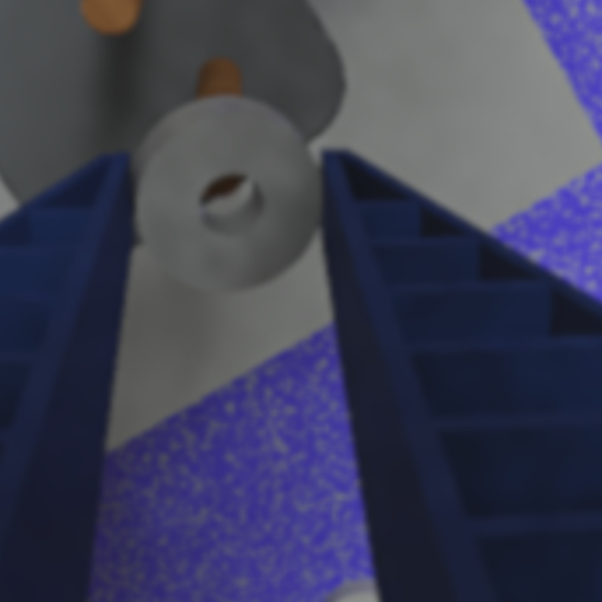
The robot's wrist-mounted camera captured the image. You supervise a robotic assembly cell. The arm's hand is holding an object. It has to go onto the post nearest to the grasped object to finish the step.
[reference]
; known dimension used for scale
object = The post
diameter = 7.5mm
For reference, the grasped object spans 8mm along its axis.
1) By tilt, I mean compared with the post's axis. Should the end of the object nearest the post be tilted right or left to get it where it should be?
right
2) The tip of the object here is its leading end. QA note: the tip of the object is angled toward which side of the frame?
Left
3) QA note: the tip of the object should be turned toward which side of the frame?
Right
